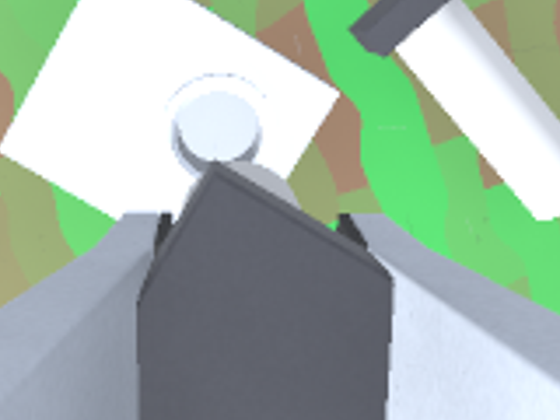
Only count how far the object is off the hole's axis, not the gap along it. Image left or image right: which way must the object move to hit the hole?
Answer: Image left
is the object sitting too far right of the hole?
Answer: yes
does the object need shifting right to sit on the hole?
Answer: no
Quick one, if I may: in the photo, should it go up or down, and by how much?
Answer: Up, 3.9 mm
